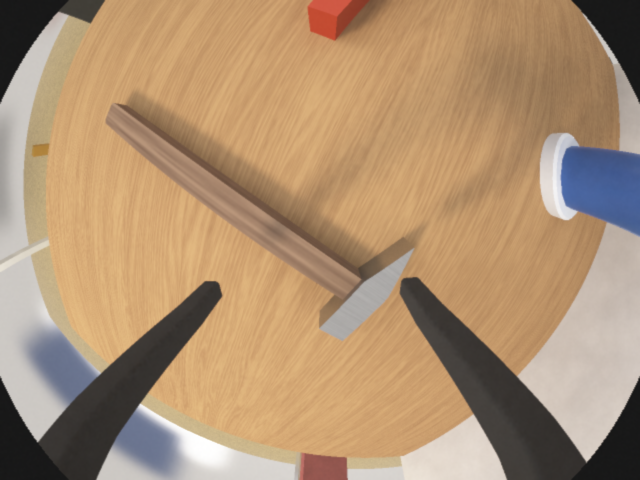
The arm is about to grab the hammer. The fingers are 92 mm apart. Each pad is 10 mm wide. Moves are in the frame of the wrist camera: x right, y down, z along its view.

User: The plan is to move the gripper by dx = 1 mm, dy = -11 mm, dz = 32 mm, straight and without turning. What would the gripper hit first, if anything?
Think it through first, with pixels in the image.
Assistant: Path of the gripper's tip: (307, 291) to (311, 262)
Height above the table: 50 mm to 16 mm
After 30 mm, a finger hits the hammer at (388, 270).
Answer: The hammer

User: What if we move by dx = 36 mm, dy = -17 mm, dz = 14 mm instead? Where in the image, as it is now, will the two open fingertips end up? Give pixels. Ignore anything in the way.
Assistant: (290, 257) and (445, 251)

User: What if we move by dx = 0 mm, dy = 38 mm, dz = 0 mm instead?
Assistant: (228, 352) and (394, 353)

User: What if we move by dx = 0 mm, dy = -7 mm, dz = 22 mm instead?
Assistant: (235, 271) and (387, 267)

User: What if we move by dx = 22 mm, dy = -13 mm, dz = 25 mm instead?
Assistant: (270, 262) and (418, 257)

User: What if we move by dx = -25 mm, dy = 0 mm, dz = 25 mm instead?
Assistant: (204, 279) and (345, 279)

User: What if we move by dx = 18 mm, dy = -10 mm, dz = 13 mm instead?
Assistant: (259, 269) and (422, 264)
